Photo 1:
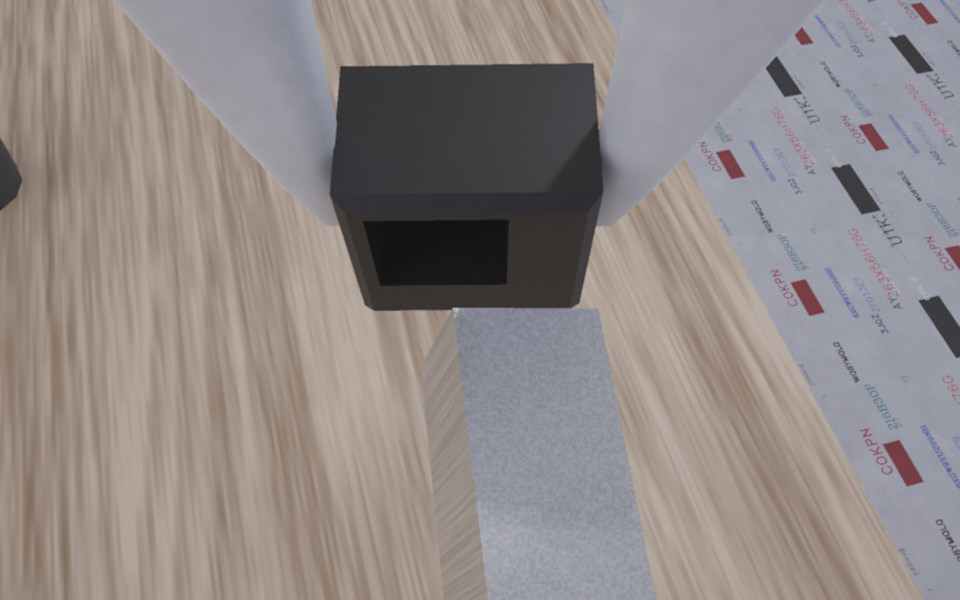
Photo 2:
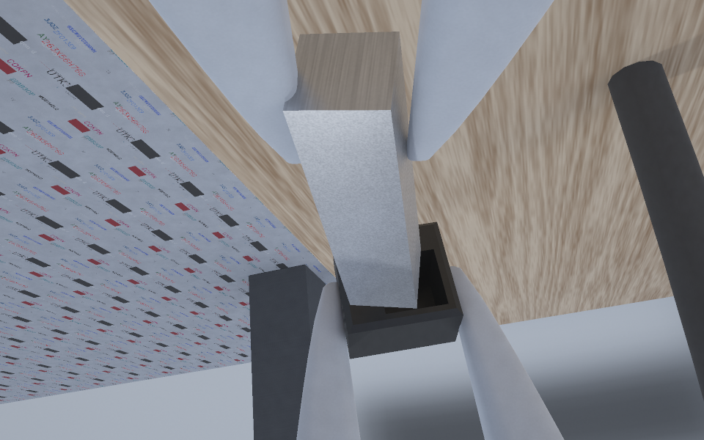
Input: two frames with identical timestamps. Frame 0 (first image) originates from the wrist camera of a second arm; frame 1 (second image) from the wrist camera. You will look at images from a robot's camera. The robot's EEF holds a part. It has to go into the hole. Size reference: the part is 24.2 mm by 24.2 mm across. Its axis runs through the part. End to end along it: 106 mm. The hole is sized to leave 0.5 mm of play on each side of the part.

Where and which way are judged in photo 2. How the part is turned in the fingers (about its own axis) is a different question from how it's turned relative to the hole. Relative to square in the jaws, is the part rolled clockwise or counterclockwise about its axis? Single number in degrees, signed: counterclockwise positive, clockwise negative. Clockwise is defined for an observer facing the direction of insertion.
-7.5

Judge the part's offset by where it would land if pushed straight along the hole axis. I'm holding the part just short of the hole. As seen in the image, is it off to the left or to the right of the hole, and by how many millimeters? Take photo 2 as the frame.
To the left, 9.5 mm

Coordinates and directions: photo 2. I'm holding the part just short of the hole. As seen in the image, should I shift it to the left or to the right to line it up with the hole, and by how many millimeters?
To the right, 9.5 mm

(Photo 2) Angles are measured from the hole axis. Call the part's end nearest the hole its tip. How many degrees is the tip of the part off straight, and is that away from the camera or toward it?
1.5°, away from the camera

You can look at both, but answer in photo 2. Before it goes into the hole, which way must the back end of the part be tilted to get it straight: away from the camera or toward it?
The back end must be tilted 1.5° away from the camera.

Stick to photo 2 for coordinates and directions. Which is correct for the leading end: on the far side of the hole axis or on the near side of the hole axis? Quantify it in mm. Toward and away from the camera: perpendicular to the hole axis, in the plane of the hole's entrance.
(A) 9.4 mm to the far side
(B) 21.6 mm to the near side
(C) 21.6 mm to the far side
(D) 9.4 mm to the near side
D

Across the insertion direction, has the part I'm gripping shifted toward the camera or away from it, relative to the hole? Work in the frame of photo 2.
It has shifted toward the camera.

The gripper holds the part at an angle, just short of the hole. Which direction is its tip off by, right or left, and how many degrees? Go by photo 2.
Right, 6.6 degrees

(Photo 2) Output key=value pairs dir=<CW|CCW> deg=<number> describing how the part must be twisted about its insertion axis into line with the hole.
dir=CCW deg=16.2

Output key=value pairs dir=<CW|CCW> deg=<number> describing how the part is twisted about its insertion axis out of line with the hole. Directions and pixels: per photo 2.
dir=CW deg=16.2

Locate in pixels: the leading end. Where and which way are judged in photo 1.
(505, 339)

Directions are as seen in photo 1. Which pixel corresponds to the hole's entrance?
(439, 255)

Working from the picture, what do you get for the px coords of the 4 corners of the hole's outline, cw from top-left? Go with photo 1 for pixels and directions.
(362, 220), (509, 219), (506, 284), (379, 285)

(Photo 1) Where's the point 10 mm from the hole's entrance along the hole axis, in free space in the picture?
(439, 303)

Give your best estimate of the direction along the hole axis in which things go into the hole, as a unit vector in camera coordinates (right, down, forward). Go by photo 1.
[0.00, -0.90, 0.43]

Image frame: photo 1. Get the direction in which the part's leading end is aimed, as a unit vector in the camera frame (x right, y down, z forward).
[-0.12, -0.90, 0.42]

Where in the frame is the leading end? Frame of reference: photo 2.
(386, 276)

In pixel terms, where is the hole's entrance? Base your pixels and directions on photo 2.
(410, 280)

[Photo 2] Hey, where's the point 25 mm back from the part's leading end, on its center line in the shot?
(379, 243)

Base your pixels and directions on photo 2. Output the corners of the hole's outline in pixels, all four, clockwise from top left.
(373, 258), (433, 249), (448, 303), (385, 314)

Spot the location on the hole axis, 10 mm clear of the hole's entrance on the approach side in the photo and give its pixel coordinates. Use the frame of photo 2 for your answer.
(411, 268)

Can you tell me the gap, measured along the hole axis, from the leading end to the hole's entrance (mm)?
19.7

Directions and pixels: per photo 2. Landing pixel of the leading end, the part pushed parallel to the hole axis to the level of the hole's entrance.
(384, 299)

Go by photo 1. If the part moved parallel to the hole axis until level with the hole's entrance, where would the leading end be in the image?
(503, 237)

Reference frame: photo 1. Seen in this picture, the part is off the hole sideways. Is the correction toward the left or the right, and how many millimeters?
Toward the left, 11.6 mm

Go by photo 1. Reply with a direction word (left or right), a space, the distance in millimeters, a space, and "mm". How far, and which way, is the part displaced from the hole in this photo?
right 11.6 mm
